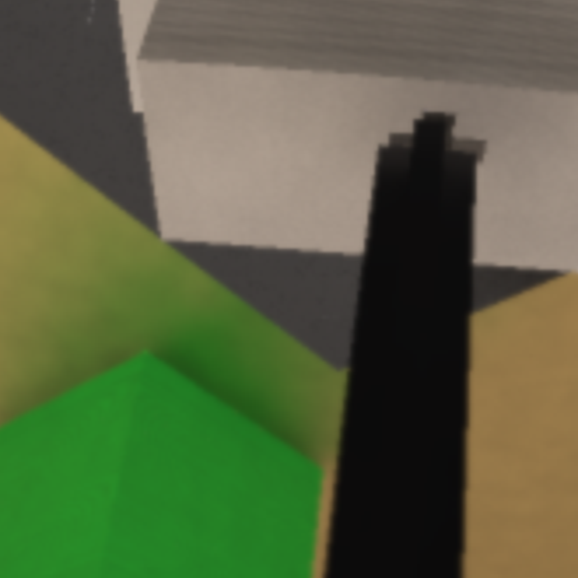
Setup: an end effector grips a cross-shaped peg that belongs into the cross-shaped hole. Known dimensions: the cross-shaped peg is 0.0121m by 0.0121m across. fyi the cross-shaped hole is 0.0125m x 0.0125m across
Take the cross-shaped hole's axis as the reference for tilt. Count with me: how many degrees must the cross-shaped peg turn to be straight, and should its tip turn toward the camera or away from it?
9.4 degrees, toward the camera.

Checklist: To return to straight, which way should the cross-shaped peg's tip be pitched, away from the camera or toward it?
The tip should be pitched 9.4° toward the camera.

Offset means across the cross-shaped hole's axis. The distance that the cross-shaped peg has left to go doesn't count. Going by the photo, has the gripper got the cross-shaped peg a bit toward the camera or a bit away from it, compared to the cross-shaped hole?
A bit toward the camera, 4 mm.

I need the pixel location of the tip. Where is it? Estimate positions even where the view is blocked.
(426, 161)

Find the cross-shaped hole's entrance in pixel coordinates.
(436, 147)

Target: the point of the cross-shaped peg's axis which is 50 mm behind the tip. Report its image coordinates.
(401, 476)

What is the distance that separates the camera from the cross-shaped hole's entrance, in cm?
16.2 cm

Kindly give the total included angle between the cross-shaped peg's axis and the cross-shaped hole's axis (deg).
9.4°
